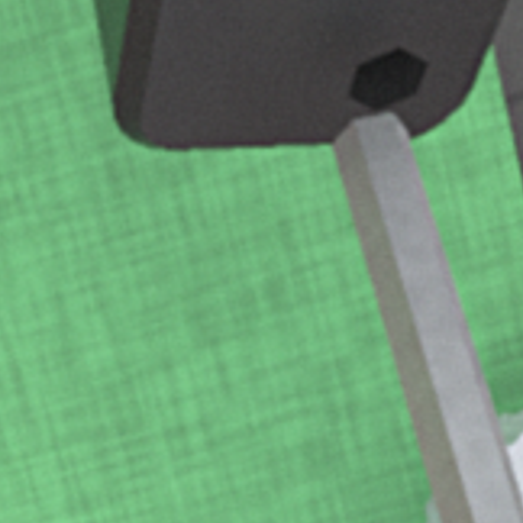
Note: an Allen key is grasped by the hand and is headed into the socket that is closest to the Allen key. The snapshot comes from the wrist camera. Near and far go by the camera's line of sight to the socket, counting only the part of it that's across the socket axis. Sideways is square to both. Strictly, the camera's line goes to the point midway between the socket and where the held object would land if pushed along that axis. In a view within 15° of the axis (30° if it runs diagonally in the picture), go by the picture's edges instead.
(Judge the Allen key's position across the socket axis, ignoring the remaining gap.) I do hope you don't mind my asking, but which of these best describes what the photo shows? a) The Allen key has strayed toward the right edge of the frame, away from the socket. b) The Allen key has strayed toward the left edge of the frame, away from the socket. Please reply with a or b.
b

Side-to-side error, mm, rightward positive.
-1.9 mm

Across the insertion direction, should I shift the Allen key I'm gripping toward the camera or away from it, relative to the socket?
I should shift it away from the camera.

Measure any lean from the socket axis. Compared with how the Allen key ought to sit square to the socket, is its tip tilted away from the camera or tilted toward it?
Toward it

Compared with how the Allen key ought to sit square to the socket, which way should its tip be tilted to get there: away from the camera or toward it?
Away from the camera

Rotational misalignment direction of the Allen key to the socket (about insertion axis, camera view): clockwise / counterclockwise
clockwise

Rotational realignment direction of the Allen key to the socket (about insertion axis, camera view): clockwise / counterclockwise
counterclockwise
